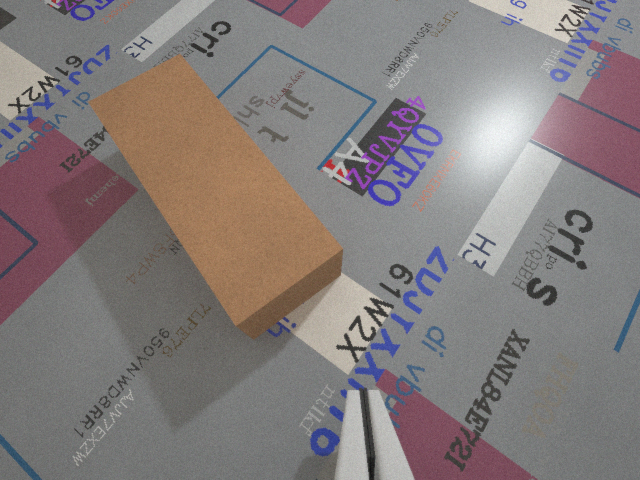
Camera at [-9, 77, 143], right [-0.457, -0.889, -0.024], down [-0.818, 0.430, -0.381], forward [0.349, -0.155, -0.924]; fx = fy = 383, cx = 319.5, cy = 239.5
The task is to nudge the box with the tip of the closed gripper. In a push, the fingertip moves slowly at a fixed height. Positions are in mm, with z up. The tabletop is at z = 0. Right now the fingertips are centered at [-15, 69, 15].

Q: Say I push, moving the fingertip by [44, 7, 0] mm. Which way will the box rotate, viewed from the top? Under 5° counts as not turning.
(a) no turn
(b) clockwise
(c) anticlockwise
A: a
